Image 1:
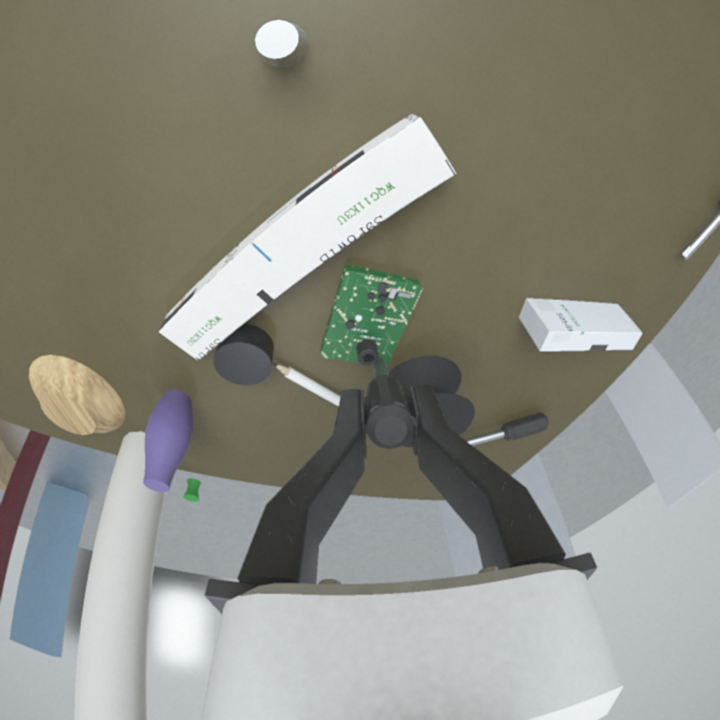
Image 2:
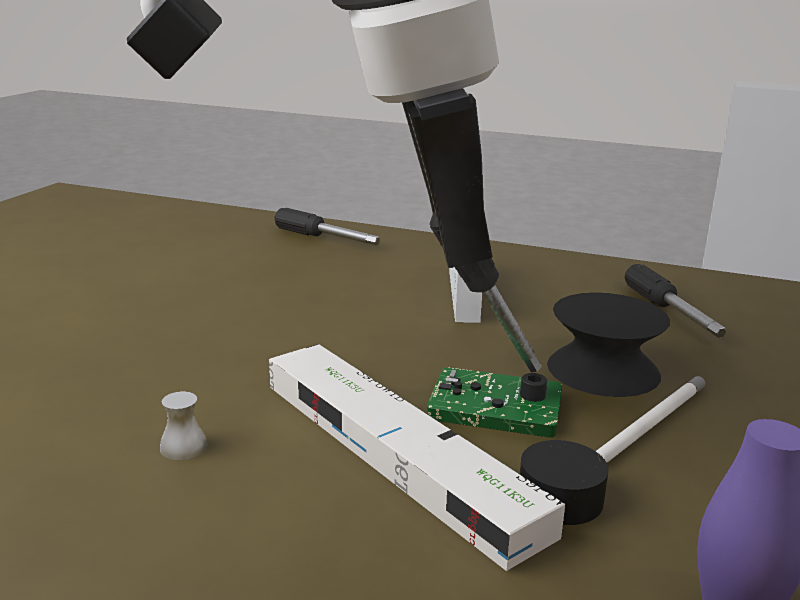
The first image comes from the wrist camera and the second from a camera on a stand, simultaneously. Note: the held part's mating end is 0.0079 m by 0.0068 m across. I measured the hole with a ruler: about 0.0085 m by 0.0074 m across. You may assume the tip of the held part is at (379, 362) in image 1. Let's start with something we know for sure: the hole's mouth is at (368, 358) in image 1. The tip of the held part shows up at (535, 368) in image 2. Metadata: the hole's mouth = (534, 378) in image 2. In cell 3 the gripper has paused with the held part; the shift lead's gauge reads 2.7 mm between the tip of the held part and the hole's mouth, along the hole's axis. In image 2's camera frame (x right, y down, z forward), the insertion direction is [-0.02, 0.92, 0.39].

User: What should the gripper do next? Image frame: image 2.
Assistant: Tilt the held part's back end 29° to the right and 14° further from the camera, pivoting on its tip. Roll it 18° clockwise, as seen from its back end. Shift the held part 7.4 mm nearer to the camera. Then slide it straight in.
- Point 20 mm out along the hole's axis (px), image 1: (372, 380)
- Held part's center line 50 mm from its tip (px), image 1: (383, 384)
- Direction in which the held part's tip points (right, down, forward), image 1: [0.01, -0.22, 0.98]
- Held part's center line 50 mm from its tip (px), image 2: (496, 301)
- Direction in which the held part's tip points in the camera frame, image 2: [0.50, 0.75, 0.44]
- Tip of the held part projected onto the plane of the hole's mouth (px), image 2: (535, 372)
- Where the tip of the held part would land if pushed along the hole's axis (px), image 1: (379, 359)
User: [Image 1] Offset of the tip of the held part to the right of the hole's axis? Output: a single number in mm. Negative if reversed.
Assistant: 6.8
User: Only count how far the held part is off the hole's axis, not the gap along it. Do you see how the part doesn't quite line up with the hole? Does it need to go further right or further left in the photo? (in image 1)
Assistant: It needs to go further left.
